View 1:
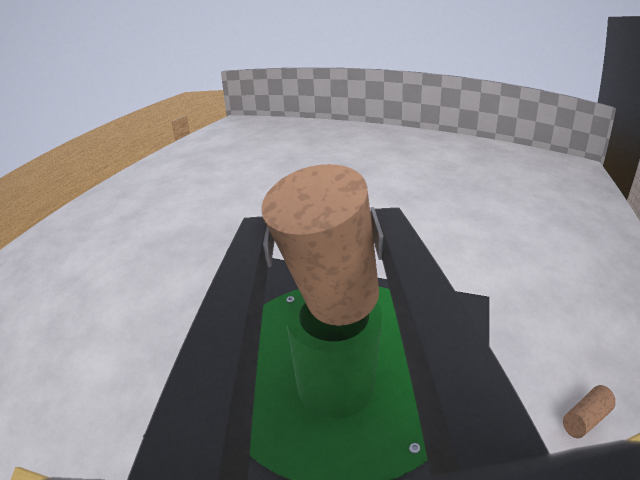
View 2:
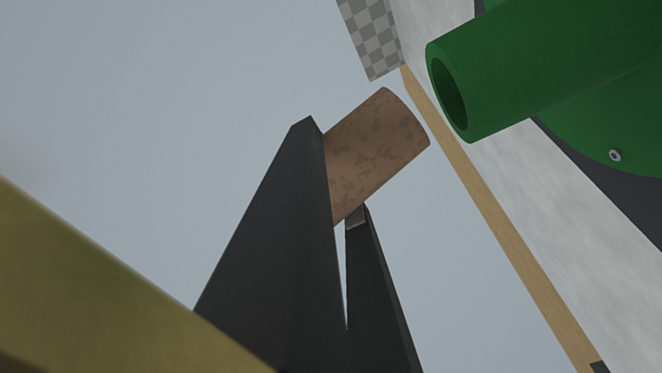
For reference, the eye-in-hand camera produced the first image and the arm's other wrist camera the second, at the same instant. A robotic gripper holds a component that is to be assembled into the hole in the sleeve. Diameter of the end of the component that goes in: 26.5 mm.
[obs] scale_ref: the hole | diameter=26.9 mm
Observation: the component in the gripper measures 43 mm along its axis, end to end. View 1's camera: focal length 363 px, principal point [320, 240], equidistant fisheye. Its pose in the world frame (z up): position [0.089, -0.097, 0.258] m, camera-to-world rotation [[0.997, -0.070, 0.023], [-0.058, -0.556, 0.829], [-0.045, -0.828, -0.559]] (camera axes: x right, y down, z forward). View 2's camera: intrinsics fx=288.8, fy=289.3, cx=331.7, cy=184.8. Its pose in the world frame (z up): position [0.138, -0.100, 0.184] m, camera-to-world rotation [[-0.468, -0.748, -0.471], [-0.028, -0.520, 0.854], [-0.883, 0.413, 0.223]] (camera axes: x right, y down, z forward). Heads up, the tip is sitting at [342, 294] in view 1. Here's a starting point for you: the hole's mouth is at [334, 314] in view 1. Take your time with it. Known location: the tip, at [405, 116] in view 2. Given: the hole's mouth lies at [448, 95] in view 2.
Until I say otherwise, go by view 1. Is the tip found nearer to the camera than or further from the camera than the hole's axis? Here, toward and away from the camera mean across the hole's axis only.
Nearer
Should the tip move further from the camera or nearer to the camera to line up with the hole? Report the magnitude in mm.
Further, 6.1 mm
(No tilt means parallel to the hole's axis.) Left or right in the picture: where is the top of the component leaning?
Left
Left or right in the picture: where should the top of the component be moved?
Right
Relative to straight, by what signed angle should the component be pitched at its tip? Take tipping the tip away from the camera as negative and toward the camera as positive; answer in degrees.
+11°
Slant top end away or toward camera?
away
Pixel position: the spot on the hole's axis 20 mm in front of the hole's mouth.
[332, 274]
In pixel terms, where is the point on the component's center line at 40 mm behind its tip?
[316, 204]
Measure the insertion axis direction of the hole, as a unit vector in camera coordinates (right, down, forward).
[0.05, 0.83, 0.56]
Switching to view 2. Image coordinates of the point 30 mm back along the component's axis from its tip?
[336, 174]
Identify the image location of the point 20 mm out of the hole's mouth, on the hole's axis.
[394, 122]
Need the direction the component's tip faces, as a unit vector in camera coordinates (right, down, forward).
[0.76, -0.63, -0.15]
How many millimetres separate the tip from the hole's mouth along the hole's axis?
16.4 mm
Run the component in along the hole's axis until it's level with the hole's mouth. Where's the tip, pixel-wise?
[453, 92]
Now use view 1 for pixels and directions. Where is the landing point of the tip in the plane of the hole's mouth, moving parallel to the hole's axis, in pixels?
[342, 326]
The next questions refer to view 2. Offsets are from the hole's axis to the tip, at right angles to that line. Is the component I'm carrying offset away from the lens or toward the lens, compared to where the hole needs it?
It's offset toward the lens.
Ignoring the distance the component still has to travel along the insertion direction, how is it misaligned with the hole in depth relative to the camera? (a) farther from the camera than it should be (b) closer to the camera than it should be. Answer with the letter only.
b
